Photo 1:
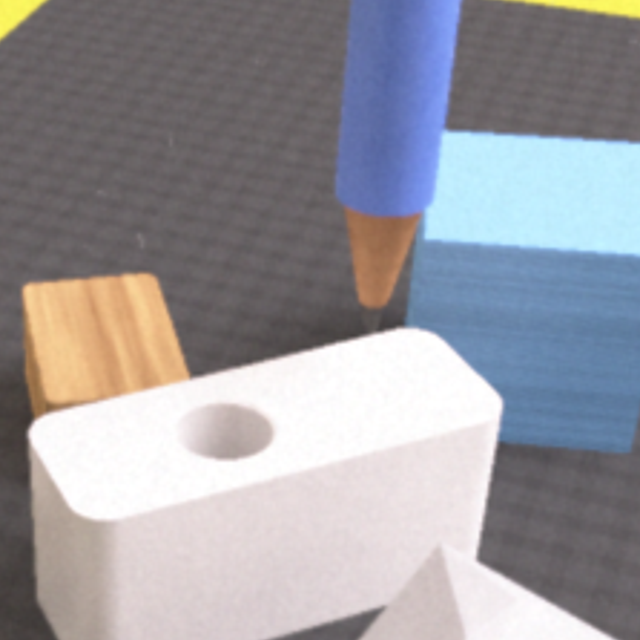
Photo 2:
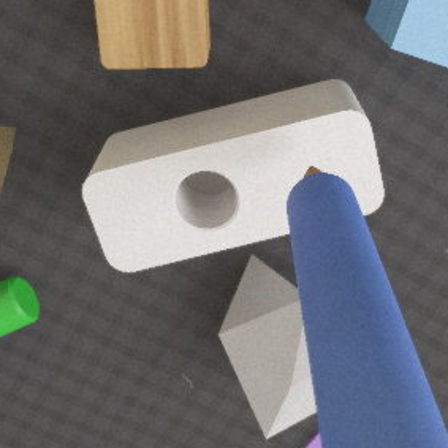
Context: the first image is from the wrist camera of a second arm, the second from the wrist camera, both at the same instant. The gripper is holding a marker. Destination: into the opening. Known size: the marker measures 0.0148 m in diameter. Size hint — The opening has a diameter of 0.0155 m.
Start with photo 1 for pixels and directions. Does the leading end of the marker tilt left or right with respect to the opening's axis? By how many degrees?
0°
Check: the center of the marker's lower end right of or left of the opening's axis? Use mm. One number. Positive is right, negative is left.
21.6
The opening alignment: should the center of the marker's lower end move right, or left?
left
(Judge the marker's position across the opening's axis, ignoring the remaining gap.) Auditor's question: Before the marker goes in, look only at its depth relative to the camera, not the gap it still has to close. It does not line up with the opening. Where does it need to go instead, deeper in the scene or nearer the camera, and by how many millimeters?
Nearer the camera, 17.3 mm
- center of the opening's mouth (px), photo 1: (223, 428)
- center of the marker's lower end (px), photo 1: (369, 333)
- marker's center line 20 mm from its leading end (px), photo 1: (381, 220)
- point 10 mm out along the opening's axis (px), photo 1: (226, 374)
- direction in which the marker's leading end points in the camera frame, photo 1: [0.02, 0.78, 0.62]
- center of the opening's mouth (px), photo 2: (206, 201)
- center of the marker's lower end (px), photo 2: (311, 168)
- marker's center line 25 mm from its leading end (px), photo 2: (321, 206)
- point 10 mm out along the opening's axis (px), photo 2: (204, 216)
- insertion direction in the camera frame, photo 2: [-0.07, -0.42, 0.90]
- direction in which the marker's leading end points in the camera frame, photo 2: [-0.07, -0.42, 0.91]
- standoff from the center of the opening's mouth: 7.9 mm
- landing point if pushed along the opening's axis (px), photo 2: (308, 158)
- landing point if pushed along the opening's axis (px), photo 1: (365, 374)
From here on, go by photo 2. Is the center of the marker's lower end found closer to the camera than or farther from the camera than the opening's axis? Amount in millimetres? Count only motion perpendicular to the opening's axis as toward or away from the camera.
9.8 mm closer
